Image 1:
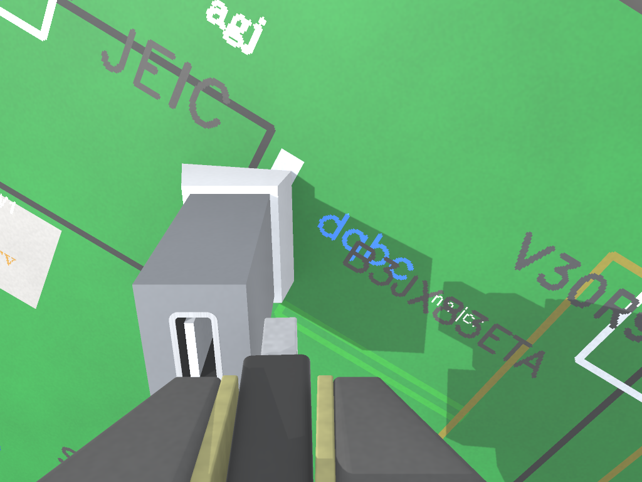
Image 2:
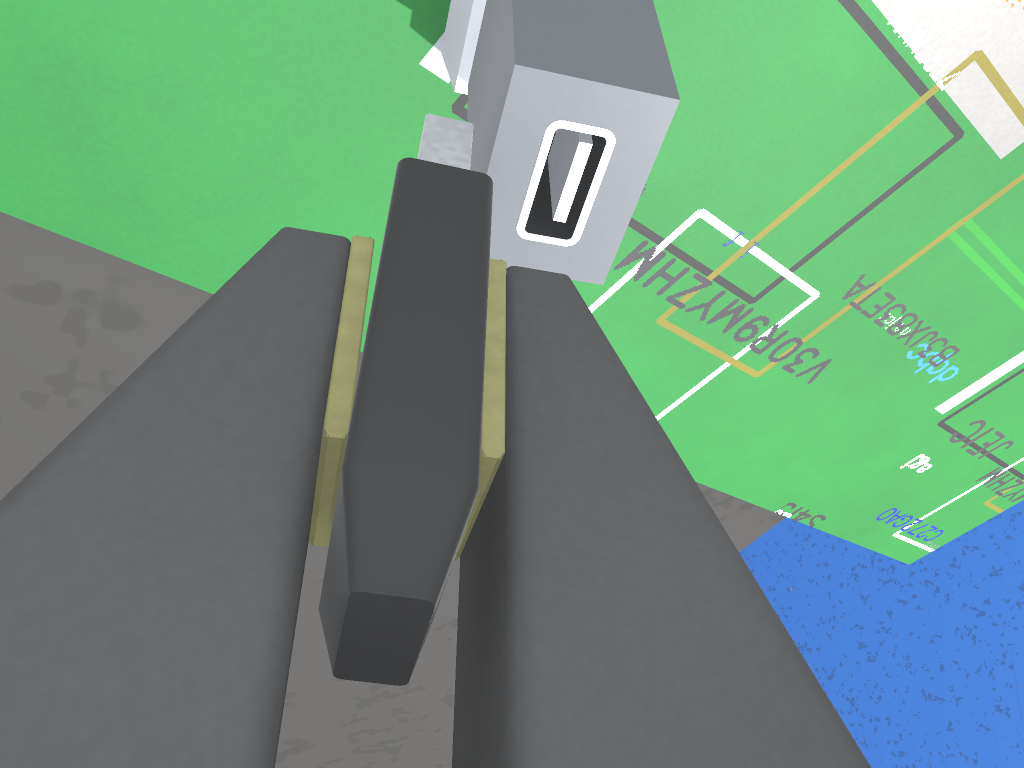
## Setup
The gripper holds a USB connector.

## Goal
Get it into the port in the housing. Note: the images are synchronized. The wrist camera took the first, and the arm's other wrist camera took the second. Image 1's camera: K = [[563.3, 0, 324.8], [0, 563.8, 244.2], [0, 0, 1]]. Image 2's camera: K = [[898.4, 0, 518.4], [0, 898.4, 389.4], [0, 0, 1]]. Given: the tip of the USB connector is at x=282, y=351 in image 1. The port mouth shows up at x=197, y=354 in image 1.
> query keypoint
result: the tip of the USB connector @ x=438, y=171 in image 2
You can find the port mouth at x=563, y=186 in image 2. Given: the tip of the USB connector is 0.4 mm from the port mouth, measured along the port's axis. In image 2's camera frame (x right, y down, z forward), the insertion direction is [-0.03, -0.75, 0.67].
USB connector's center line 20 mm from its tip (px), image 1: x=276, y=460
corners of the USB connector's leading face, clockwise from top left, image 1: x=264, y=316, x=296, y=316, x=298, y=384, x=268, y=384
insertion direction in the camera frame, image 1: [0.00, -0.42, 0.91]
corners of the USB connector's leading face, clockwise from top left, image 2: x=426, y=111, x=474, y=122, x=450, y=225, x=406, y=216
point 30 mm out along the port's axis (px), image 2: x=587, y=419
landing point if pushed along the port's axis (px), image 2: x=439, y=169
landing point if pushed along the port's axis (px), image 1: x=282, y=350
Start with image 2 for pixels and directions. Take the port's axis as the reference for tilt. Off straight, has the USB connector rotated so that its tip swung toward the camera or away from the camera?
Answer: Away from the camera
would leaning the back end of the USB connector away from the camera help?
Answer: yes
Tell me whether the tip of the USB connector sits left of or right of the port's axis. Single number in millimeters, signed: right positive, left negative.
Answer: -12.2
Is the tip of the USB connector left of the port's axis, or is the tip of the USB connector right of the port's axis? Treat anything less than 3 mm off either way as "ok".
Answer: left
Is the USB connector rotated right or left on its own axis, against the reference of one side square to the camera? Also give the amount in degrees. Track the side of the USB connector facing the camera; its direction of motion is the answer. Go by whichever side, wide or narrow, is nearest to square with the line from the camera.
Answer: right, 4°
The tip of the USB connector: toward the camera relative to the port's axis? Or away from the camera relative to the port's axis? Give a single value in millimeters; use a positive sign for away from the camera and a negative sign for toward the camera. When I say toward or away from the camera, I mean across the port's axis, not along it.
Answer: -2.3
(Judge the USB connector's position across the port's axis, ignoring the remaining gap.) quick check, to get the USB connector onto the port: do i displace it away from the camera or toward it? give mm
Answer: away from the camera, 2.3 mm
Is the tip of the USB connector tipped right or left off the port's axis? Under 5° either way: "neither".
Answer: neither
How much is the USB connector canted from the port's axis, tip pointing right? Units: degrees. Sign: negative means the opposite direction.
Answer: 2
